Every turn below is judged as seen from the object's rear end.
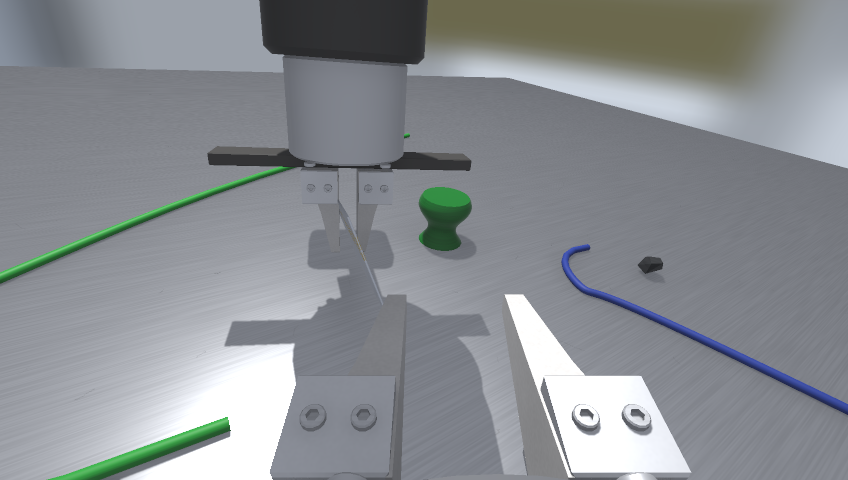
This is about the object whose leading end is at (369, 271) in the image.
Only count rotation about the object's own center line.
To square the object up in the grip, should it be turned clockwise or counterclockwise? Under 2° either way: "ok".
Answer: counterclockwise

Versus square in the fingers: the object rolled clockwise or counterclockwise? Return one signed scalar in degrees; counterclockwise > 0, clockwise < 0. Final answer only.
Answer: -20.2
